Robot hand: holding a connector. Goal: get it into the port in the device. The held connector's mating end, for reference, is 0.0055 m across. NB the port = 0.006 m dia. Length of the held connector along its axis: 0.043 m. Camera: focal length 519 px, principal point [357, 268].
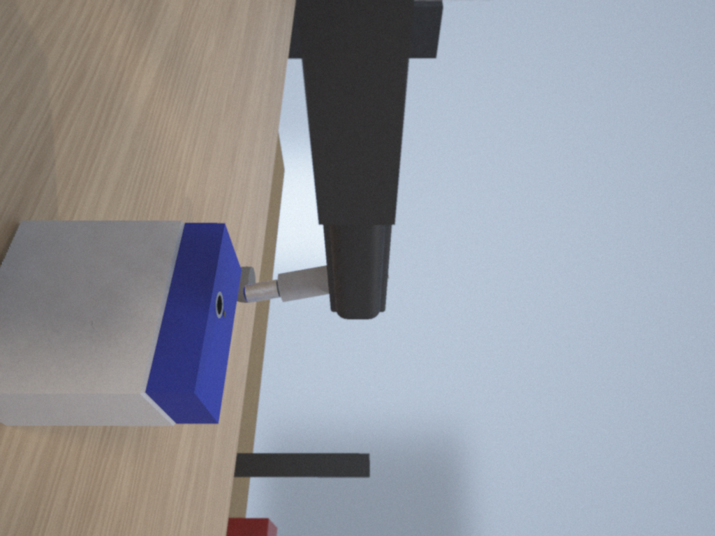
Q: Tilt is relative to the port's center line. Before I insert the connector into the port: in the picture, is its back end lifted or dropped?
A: Lifted
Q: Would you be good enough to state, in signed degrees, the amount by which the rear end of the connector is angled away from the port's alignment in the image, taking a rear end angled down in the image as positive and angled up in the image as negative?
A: -10°
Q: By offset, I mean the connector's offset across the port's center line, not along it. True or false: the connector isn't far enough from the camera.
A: True
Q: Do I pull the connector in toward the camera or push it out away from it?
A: Push it out away from the camera, 2.2 mm.
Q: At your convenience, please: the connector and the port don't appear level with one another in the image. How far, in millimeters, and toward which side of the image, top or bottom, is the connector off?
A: Toward the top, 3.2 mm
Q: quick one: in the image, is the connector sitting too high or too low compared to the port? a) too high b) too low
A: a
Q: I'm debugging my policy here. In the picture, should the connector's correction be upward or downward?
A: Downward
